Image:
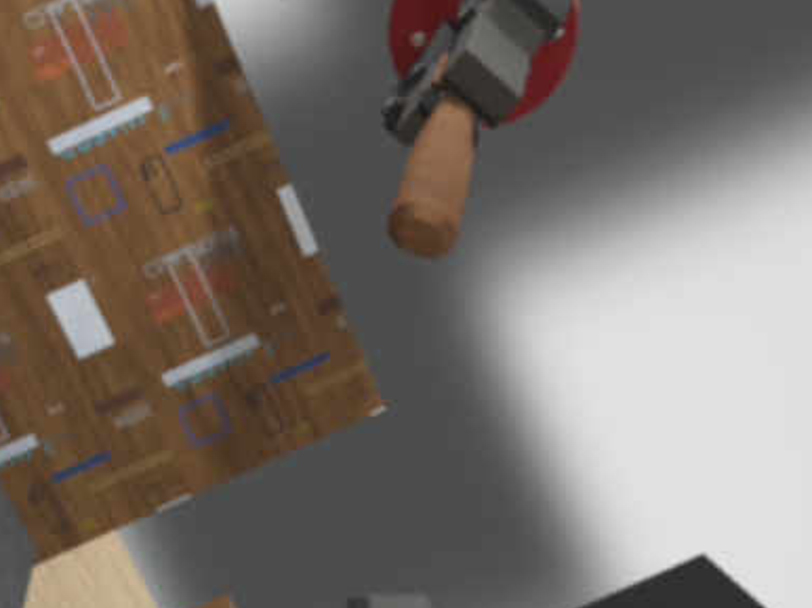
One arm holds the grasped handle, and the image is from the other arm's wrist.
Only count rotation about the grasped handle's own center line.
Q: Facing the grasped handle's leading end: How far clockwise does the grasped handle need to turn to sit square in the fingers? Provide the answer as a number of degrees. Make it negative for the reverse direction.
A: 20
